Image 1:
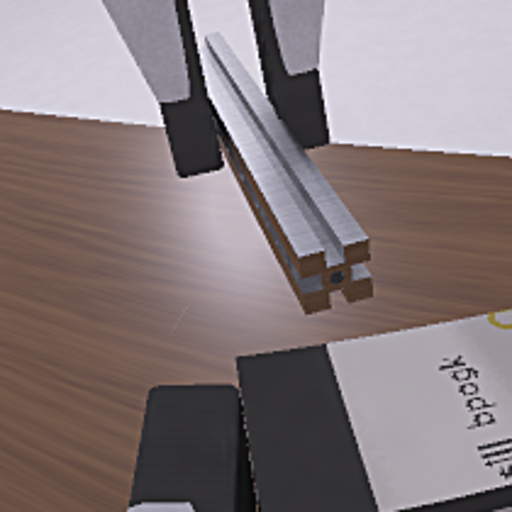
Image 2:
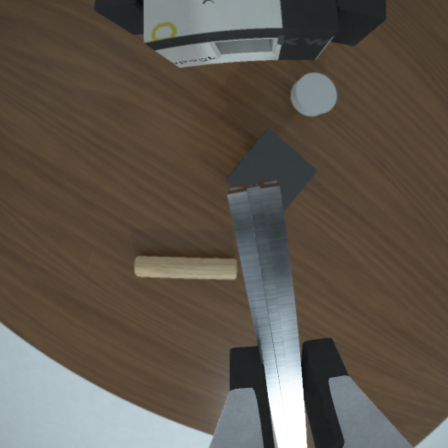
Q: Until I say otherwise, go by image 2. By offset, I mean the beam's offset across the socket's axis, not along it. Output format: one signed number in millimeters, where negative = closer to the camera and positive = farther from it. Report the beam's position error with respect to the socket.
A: 2.3
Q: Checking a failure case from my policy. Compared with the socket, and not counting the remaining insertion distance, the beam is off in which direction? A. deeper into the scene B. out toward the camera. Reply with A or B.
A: A
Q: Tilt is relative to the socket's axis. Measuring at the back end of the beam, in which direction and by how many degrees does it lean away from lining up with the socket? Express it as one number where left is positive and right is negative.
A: -7°
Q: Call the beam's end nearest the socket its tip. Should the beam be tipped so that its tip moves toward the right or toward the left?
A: Its tip should move toward the right.
